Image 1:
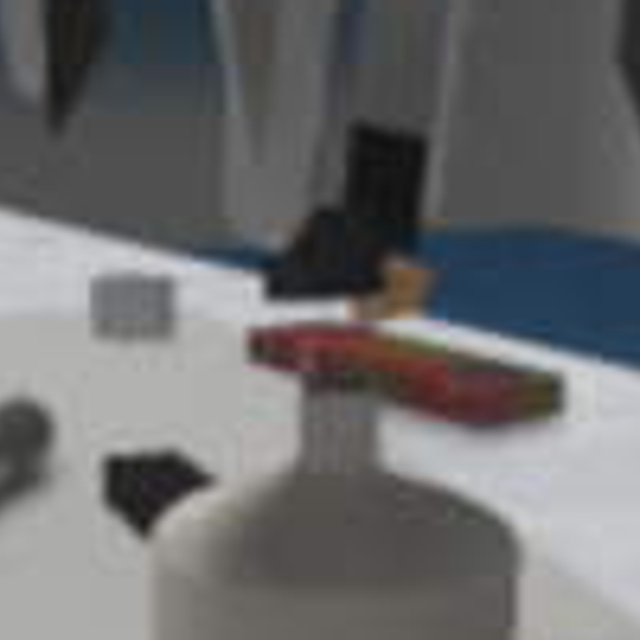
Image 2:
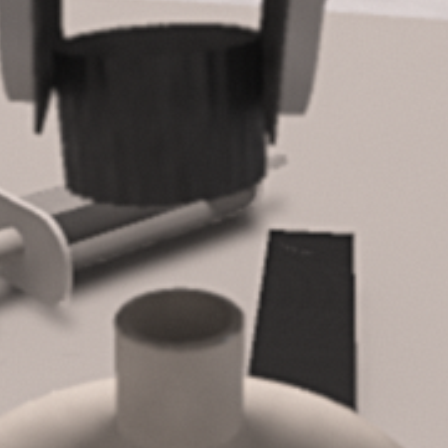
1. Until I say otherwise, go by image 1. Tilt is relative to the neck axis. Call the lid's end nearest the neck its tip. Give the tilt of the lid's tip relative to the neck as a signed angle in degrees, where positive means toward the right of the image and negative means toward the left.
+6°
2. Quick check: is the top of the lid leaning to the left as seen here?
Yes.
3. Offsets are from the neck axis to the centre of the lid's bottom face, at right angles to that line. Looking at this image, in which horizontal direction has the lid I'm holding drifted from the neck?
To the left.
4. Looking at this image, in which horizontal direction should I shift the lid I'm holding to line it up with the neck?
To the right.
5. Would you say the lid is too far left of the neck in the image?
Yes
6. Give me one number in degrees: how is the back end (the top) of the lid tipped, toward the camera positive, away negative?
-3°
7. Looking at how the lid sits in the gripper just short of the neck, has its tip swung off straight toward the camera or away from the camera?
Its tip has swung 3° toward the camera.
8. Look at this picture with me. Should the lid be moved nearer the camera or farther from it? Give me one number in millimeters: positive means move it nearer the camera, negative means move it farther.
+1 mm
